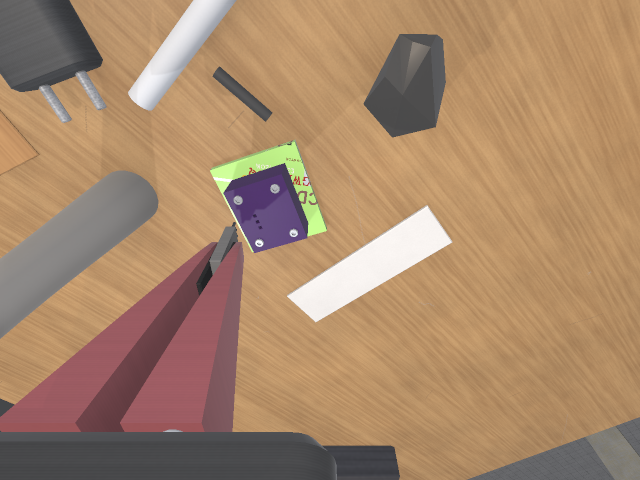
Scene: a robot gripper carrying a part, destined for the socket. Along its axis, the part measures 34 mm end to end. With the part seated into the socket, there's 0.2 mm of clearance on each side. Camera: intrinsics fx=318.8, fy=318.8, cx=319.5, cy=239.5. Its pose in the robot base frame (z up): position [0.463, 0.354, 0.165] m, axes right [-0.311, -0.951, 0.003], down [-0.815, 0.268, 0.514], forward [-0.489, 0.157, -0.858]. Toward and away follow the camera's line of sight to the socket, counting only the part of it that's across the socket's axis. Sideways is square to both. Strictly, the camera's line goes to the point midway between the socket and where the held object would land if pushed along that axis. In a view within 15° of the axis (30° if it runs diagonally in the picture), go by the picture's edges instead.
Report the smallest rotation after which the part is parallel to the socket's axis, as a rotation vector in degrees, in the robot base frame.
[0, 2, 0]
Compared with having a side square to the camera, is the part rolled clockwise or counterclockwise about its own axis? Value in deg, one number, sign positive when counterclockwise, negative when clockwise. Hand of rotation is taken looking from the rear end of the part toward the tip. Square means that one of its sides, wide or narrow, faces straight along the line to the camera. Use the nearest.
27
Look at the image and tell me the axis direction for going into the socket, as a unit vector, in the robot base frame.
[0.00, 0.00, -1.00]
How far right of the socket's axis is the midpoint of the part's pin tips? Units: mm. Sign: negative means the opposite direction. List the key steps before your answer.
Tip at [235, 229], socket at [257, 221]
Gap along the axis ≈ 7.0 mm
Pushed straight in, it lands at [238, 222]
Its miss has a component of 17.1 px left
Scale that way ≈ 2.02 px/mm
Offset = 17.1 / 2.02 = 8.5 mm
So: -8.5
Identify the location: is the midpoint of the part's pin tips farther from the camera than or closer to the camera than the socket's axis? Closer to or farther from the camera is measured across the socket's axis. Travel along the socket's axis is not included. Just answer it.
farther
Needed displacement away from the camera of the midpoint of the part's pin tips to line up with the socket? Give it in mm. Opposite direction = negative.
-4.4
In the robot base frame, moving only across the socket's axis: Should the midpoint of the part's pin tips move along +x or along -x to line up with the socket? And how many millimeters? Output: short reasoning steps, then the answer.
Move right ≈ 8.5 mm, along [-0.69, -0.72, 0.00]
Move farther from the camera ≈ -4.4 mm, along [-0.72, 0.69, 0.00]
x: 8.5 × -0.69 + -4.4 × -0.72 = -2.7 mm
So: 2.7 mm -x
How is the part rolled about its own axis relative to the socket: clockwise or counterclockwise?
clockwise
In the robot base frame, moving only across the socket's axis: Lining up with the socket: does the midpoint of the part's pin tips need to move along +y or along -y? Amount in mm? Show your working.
Move right ≈ 8.5 mm, along [-0.69, -0.72, 0.00]
Move farther from the camera ≈ -4.4 mm, along [-0.72, 0.69, 0.00]
y: 8.5 × -0.72 + -4.4 × 0.69 = -9.2 mm
So: 9.2 mm -y
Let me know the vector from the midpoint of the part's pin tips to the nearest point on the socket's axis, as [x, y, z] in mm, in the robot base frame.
[-2.6, -9.2, 0.0]
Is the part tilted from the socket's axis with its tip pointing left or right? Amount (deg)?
1° left
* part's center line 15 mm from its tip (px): [228, 246]
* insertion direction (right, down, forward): [0.00, -0.51, 0.86]
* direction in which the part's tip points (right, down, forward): [-0.01, -0.54, 0.84]
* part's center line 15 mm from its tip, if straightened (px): [228, 245]
